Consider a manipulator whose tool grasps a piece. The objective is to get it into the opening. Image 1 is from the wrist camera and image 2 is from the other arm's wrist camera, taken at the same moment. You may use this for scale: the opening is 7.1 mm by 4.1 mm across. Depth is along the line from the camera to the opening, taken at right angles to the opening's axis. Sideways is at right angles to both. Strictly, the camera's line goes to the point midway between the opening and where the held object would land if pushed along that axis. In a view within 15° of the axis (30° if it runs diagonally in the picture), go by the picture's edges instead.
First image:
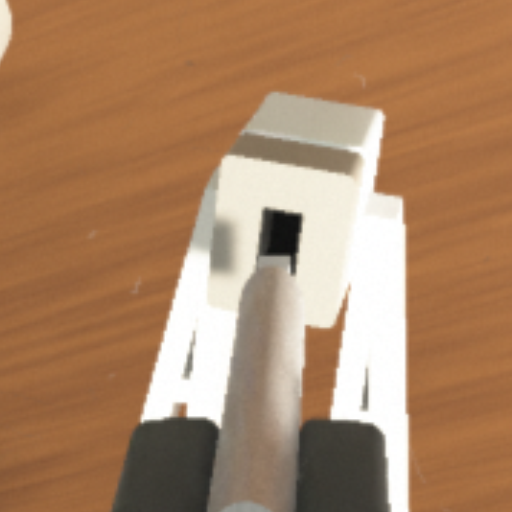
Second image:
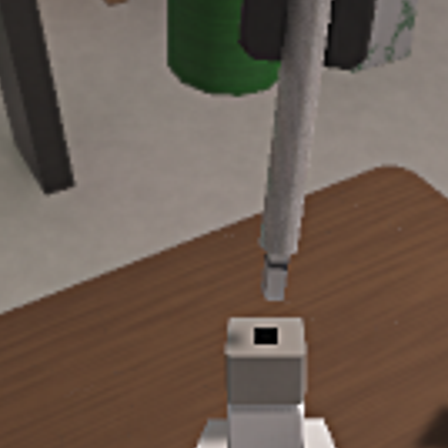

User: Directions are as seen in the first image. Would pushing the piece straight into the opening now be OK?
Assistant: No. Tilt the piece's rear end 6° left and 3° farther from the camera, pivoting on its tip. Twist it 7° clockwise, as seen from its rear end. Move the piece 1 mm left and 1 mm closer to the camera. Then slide it straight in.
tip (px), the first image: (274, 283)
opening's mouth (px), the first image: (278, 243)
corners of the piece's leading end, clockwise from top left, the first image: (258, 254), (290, 255), (290, 312), (259, 311)
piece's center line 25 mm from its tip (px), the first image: (266, 370)
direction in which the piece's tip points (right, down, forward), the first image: [-0.01, -0.39, 0.92]
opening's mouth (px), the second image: (265, 335)
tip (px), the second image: (271, 294)
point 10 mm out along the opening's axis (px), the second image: (265, 285)
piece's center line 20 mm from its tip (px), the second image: (286, 184)
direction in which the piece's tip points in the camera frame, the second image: [-0.12, 0.88, 0.46]
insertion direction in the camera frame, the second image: [0.00, 0.88, 0.48]
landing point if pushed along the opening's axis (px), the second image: (271, 338)
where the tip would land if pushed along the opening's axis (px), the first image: (287, 258)
